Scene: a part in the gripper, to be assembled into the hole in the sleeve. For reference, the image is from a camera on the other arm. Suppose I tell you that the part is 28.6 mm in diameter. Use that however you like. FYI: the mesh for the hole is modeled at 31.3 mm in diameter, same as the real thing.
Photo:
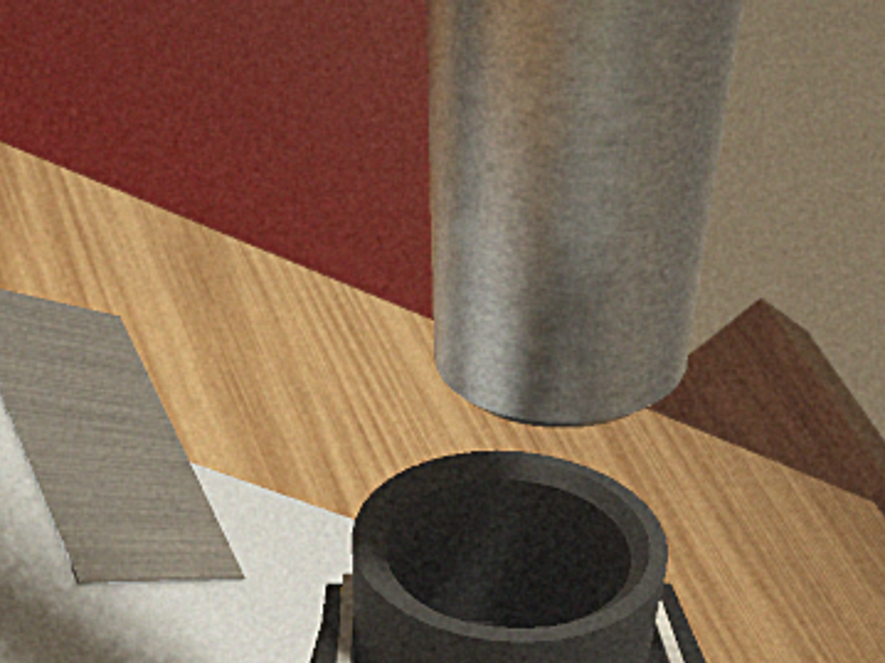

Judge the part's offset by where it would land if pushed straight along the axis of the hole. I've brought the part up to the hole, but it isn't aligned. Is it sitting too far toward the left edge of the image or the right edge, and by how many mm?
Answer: The right edge, 4.0 mm

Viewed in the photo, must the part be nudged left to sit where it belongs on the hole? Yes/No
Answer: Yes

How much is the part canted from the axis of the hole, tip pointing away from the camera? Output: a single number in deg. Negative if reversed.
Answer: 3

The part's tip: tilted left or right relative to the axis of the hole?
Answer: right

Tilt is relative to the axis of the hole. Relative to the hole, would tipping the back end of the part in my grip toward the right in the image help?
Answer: Yes

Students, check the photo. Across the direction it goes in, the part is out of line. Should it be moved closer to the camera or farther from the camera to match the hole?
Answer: Closer

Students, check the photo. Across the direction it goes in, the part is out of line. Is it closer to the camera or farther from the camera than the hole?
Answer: Farther

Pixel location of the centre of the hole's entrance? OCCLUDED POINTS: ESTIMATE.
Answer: (508, 535)

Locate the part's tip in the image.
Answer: (557, 368)

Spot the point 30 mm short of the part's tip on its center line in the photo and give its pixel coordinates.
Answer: (575, 97)

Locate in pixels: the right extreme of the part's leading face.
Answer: (666, 372)

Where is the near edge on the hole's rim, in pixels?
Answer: (499, 615)

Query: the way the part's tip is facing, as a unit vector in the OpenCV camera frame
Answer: [0.04, 0.74, 0.67]

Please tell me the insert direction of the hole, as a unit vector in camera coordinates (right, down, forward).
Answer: [0.00, 0.77, 0.64]

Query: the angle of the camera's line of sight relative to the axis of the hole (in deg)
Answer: 53°

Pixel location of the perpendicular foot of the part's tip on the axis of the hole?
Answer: (521, 383)

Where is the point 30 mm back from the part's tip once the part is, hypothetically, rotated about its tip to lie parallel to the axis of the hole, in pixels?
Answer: (587, 93)

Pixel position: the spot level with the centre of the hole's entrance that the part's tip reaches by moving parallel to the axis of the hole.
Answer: (541, 519)

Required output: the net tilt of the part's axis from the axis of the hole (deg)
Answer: 3°
